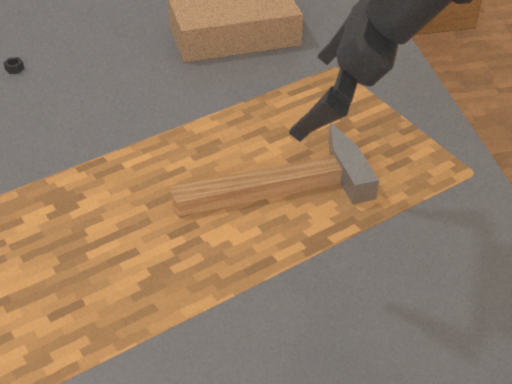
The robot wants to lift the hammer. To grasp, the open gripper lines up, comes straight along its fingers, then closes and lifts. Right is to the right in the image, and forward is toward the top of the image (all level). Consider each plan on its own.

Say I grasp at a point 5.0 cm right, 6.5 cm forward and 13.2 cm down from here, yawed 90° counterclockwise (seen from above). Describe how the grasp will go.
It's held firmly, and lifts cleanly.

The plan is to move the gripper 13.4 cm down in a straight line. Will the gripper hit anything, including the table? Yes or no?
Yes

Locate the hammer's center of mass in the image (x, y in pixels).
(340, 168)

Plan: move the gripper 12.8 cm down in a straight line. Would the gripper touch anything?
Yes.

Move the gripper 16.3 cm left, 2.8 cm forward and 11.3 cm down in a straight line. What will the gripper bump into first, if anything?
Nothing

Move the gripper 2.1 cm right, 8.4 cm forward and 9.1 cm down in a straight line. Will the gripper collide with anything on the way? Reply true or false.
false
